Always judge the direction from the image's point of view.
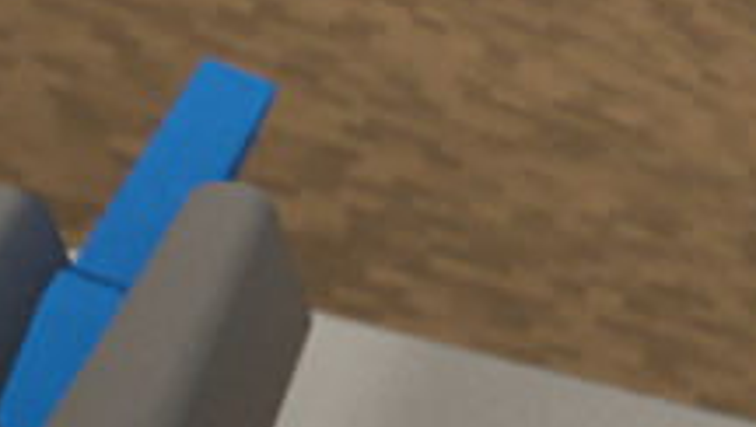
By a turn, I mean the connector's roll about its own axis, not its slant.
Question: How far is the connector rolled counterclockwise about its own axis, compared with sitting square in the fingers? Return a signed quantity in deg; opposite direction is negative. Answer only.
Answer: -32
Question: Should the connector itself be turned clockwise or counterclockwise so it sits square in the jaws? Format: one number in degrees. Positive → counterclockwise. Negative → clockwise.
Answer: 32
